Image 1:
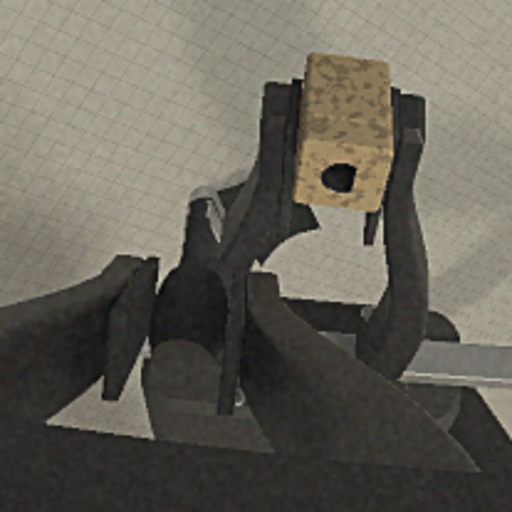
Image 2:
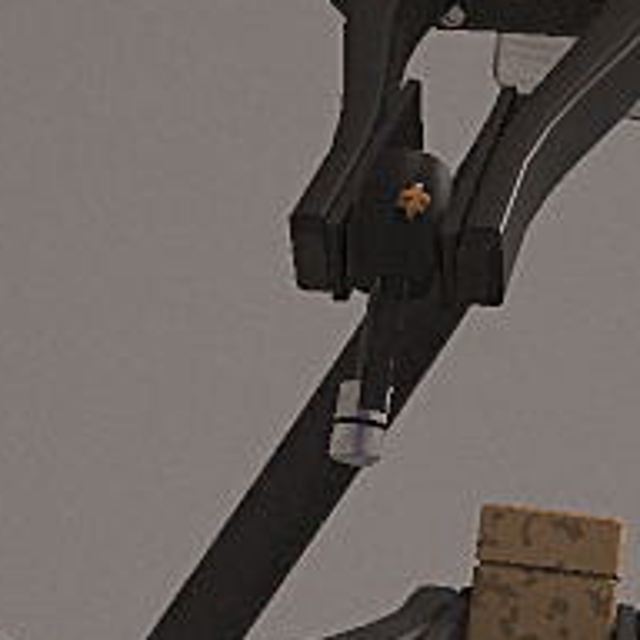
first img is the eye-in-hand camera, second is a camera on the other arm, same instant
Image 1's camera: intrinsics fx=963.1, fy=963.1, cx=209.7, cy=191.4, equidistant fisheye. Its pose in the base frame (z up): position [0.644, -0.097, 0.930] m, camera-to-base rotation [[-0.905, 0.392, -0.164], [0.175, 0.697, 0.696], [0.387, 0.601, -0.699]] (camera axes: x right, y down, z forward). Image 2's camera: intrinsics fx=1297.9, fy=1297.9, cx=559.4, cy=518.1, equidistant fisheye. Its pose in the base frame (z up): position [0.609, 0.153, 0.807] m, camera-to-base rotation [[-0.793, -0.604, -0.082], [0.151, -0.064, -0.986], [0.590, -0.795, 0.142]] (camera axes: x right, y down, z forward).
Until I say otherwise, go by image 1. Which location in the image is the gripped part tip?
[208, 199]

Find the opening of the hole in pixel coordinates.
[341, 178]

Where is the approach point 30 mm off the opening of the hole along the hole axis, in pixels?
[338, 326]

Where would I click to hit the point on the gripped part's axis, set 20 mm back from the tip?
[194, 286]

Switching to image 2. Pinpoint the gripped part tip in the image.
[358, 460]

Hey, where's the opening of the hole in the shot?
[557, 516]

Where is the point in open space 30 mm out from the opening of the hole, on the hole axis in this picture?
[590, 251]

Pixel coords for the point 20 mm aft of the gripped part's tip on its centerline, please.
[388, 284]

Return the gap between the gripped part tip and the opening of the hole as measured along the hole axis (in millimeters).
3.1

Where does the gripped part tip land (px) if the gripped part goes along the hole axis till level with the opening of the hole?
[354, 488]

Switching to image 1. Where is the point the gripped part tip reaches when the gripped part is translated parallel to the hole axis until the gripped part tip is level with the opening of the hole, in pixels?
[210, 186]

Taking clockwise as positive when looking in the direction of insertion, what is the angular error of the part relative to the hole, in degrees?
-23°

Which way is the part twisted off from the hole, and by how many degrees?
Counterclockwise, 23°

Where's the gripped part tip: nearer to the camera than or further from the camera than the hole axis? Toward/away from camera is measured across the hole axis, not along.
Further

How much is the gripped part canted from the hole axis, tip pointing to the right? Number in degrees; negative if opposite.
0

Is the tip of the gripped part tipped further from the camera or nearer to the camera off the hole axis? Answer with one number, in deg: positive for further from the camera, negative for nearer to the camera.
5
